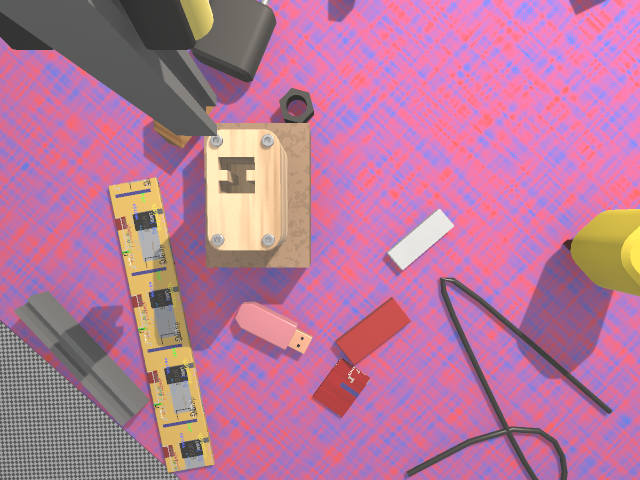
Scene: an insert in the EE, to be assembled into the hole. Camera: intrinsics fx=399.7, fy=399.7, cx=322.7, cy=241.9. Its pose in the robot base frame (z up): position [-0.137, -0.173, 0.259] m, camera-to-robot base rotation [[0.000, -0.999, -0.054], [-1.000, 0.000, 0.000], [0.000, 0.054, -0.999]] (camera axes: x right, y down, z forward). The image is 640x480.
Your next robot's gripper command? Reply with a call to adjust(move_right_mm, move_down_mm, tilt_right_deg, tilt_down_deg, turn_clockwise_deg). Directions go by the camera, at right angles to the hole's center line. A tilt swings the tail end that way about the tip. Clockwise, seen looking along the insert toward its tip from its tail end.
adjust(7.3, 18.5, -4, 0, 0)

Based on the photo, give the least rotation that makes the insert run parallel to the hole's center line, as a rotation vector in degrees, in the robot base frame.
[-4, 0, 0]

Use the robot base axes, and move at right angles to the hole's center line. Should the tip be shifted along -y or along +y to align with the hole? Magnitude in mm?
-y, 7.3 mm

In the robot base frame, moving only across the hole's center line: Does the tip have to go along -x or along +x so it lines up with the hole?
-x
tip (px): (196, 115)
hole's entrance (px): (236, 175)
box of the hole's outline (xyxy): [218, 156, 254, 193]
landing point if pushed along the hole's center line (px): (220, 135)
